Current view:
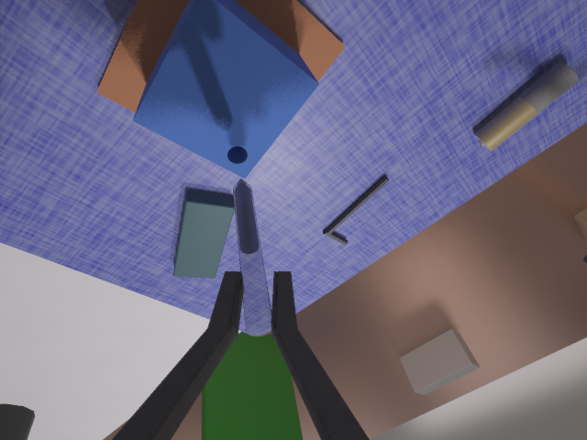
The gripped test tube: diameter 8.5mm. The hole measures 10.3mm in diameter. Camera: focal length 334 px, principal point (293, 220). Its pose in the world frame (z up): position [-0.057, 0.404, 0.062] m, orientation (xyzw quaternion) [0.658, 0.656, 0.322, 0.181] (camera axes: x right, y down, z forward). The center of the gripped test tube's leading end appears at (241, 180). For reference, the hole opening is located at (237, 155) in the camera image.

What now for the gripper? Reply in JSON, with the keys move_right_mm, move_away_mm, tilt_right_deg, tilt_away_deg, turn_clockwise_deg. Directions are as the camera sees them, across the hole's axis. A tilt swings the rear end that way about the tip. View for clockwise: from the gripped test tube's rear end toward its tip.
{"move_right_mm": -0.3, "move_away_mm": -0.8, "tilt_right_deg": 0, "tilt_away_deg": 0, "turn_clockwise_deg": 0}
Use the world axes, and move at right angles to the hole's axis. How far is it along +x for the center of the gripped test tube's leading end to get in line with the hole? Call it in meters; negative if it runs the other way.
-0.001
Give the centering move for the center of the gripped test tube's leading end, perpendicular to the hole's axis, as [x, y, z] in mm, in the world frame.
[-0.8, -0.3, 0.0]
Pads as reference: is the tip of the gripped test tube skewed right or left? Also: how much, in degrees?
left, 11°
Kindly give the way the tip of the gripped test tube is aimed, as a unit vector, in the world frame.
[0.00, 0.00, -1.00]
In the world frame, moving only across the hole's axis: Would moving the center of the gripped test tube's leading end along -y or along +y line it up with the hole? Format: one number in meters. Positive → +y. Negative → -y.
0.000
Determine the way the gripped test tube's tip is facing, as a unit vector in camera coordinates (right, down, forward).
[-0.19, -0.66, 0.73]
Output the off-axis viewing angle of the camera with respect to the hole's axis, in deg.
31°
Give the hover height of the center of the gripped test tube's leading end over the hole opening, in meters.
0.022 m
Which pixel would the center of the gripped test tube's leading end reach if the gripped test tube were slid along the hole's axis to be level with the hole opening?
(238, 156)
